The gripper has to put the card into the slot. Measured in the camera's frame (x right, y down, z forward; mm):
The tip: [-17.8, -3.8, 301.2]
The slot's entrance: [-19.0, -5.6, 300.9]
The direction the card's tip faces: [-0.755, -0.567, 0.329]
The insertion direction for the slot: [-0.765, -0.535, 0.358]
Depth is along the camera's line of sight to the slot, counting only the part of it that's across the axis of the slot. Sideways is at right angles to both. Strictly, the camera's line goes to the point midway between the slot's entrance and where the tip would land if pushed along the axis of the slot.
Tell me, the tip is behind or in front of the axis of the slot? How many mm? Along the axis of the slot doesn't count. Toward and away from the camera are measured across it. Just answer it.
Behind, 1.1 mm
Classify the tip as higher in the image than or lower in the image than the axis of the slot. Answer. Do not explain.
Lower
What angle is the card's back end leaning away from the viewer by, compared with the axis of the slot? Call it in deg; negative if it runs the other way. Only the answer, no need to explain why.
2
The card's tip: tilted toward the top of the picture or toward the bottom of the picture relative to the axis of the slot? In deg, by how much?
Up, 2°
